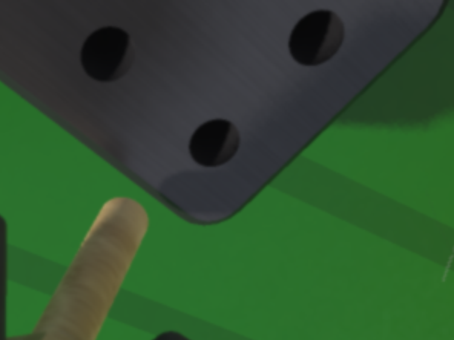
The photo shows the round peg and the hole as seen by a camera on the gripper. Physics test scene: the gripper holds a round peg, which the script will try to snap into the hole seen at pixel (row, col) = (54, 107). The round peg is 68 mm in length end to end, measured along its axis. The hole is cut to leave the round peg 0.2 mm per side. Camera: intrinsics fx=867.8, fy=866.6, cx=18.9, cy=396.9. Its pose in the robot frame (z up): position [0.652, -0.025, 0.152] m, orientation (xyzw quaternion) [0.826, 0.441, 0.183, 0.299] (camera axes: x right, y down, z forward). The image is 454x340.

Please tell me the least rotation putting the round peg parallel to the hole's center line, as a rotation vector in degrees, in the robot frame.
[-17, 12, 0]

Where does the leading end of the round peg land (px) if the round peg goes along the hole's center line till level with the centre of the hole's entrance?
(117, 189)

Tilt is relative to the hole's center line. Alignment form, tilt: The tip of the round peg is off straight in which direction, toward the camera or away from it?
The tip is off straight by 8° away from the camera.

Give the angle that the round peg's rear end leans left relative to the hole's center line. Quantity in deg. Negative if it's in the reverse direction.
20

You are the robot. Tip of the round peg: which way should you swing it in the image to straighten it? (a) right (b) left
b

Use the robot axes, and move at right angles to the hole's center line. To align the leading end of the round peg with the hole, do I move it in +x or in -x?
-x

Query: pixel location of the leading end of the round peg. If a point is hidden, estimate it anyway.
(124, 218)

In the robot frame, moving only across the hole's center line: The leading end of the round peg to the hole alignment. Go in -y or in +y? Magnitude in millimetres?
8 mm +y

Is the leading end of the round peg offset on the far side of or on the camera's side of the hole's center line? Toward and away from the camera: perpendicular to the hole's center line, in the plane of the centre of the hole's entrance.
far side

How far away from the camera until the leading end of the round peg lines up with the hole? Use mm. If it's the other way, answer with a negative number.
-19

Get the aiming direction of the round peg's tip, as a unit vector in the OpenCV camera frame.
[0.33, -0.61, 0.72]

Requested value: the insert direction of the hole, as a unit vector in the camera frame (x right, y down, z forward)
[-0.04, -0.66, 0.75]

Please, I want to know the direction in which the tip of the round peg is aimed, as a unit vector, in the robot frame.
[0.21, 0.30, -0.93]

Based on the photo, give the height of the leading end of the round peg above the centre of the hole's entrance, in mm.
8

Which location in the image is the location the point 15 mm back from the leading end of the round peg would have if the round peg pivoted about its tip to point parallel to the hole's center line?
(140, 280)

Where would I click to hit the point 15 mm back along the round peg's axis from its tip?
(95, 275)

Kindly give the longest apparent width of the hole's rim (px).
57

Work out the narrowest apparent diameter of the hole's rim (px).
53

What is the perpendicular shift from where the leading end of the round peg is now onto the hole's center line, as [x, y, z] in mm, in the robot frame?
[-17.3, 8.2, 0.0]
